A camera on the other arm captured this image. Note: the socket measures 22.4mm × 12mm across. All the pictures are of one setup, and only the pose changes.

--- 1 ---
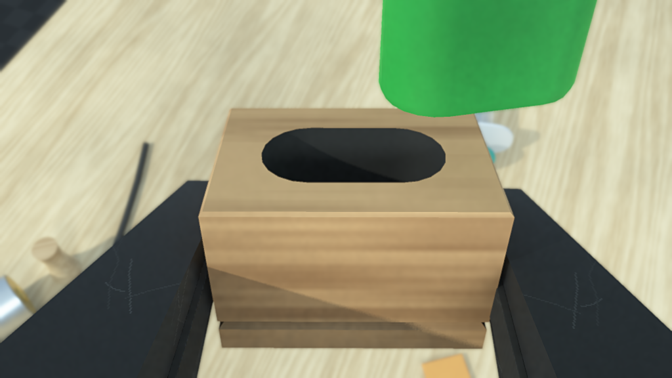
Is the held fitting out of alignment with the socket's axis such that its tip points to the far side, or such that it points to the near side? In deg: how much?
0.0°

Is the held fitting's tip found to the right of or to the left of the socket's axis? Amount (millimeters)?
13.1 mm right

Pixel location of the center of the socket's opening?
(353, 153)

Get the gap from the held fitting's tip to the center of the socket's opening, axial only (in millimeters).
10.4

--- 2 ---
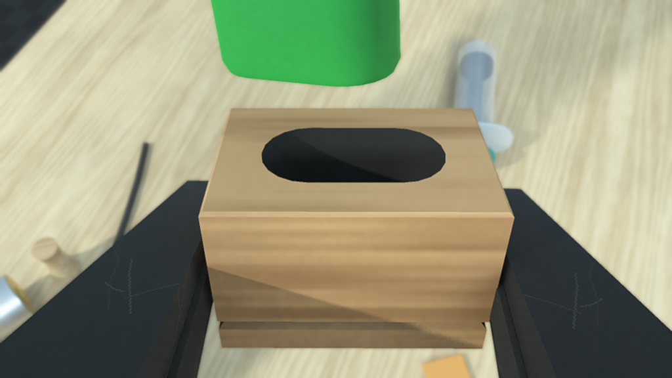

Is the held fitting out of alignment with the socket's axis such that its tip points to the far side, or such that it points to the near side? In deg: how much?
4.8° to the near side

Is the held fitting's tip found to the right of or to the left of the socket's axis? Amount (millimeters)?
5.2 mm left

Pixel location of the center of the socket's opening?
(353, 153)

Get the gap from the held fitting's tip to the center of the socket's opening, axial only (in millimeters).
10.6

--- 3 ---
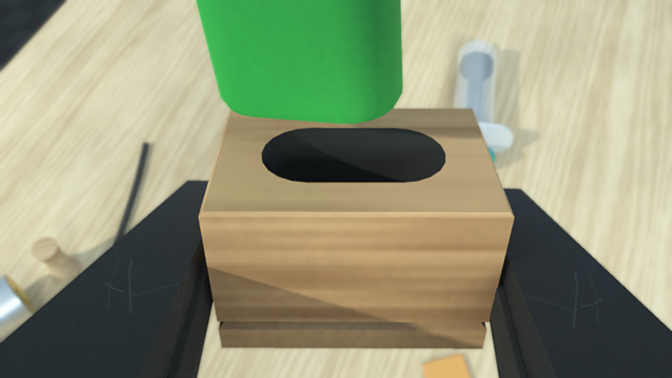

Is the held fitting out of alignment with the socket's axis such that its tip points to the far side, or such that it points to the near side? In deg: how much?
2.5° to the far side

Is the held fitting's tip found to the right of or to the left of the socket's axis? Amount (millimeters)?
5.1 mm left

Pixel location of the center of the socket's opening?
(353, 153)

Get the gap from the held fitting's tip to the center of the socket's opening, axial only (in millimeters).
7.9

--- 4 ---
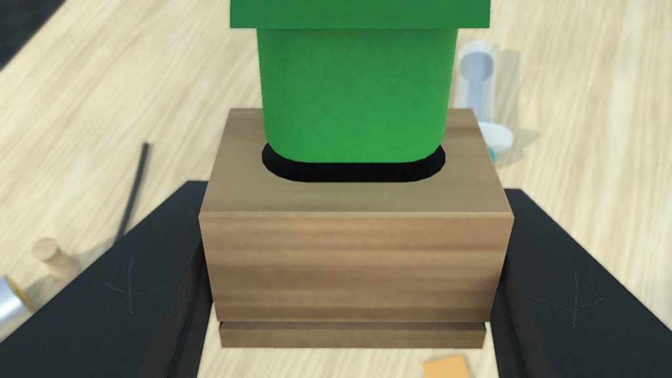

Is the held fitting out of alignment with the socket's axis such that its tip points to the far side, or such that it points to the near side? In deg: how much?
0.0°

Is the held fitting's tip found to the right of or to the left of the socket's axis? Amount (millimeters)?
0.0 mm

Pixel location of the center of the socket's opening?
(353, 153)

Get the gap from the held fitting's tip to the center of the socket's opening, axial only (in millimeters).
2.2

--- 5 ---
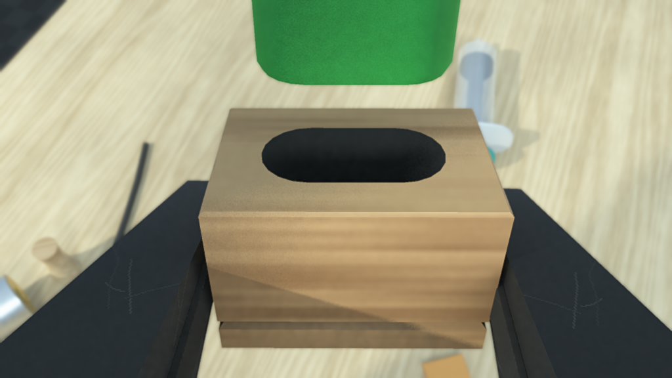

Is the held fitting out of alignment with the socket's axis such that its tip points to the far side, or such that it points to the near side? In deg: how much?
0.2° to the far side

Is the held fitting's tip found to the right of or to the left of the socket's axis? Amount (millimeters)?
0.2 mm left

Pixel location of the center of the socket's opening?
(353, 153)

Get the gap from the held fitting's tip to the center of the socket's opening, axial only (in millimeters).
12.0
